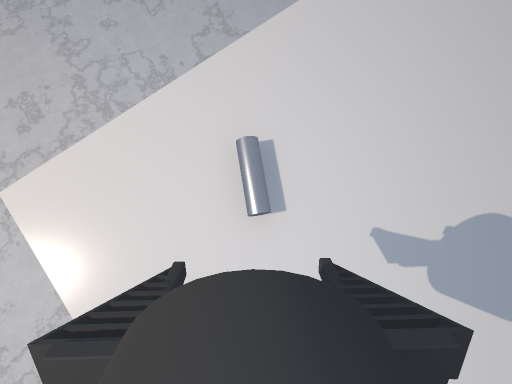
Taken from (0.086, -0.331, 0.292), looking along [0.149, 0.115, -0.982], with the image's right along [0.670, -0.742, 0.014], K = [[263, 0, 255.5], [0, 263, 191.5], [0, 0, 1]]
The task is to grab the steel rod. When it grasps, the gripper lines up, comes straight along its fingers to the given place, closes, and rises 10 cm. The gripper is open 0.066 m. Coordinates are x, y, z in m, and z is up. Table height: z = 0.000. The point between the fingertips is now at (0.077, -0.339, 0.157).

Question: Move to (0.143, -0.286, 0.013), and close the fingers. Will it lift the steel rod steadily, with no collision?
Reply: Yes

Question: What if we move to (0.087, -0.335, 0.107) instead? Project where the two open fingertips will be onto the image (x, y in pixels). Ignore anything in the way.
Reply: (209, 246) and (304, 244)

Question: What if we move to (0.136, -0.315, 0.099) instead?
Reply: (236, 178) and (323, 177)

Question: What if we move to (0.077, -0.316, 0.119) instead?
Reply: (174, 237) and (276, 235)

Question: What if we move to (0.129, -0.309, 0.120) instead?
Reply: (222, 172) and (319, 170)

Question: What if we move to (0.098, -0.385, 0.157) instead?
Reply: (283, 300) and (417, 297)

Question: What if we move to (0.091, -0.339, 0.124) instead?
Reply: (214, 245) and (319, 243)

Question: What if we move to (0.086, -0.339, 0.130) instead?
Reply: (206, 253) and (316, 250)

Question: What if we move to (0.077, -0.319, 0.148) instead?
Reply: (163, 241) and (286, 238)
